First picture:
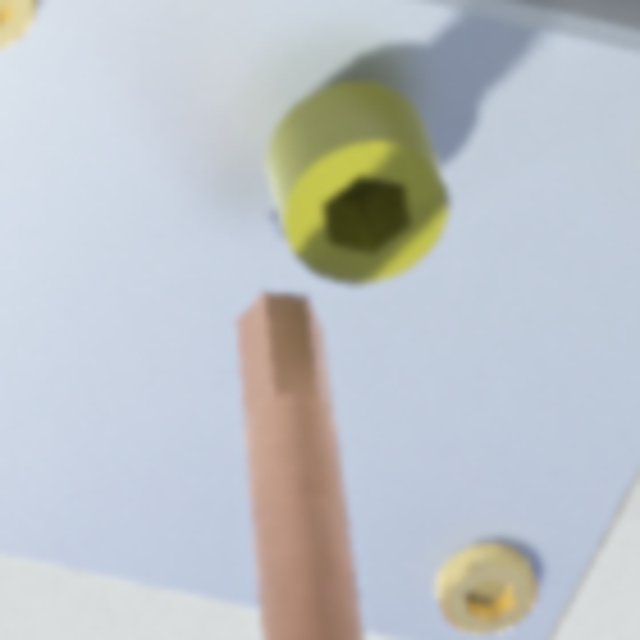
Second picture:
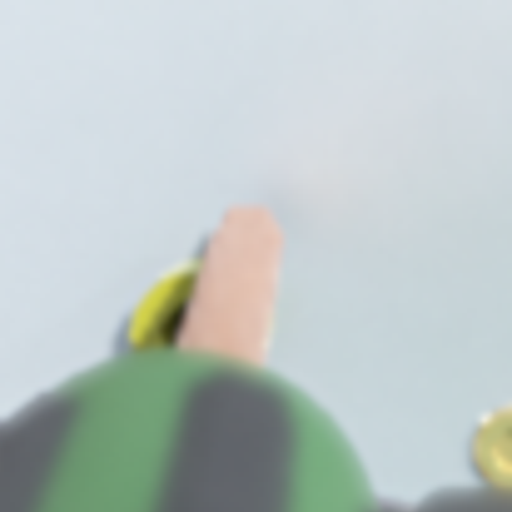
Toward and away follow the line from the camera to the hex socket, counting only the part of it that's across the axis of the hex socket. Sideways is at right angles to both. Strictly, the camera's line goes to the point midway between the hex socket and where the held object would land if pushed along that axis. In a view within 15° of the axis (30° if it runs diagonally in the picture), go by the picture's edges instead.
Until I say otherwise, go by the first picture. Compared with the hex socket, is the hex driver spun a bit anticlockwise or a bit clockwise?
anticlockwise

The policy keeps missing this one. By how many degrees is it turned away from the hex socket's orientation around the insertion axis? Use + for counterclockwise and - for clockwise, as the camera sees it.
12°

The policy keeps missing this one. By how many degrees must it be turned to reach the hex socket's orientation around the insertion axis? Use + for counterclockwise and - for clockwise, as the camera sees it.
-12°

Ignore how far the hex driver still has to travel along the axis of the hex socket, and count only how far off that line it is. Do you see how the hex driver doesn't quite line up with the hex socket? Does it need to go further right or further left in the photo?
It needs to go further right.

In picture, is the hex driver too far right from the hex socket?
No

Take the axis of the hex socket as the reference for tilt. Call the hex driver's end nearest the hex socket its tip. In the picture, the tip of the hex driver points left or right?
right

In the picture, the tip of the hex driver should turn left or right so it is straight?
left

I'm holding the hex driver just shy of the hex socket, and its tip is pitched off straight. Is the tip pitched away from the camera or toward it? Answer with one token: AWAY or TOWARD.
AWAY

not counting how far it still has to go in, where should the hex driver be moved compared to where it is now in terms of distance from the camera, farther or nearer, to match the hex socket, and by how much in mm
nearer, 4.3 mm
